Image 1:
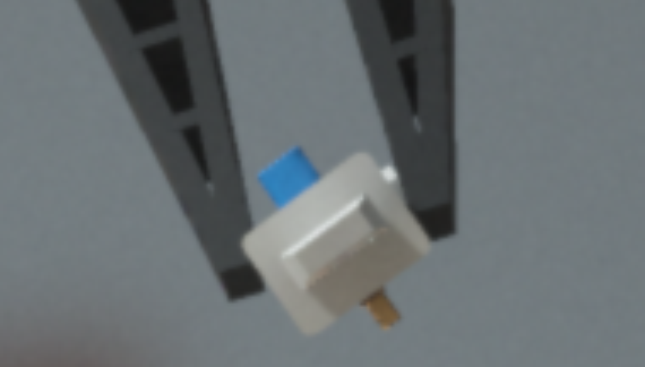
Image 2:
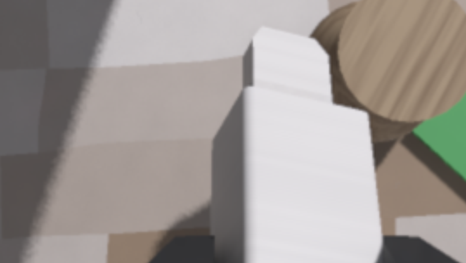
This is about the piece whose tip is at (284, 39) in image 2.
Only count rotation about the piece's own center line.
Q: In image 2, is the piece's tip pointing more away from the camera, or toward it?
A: away
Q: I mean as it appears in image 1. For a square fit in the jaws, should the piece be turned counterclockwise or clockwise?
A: clockwise
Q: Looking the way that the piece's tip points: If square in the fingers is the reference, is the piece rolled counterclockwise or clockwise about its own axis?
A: clockwise
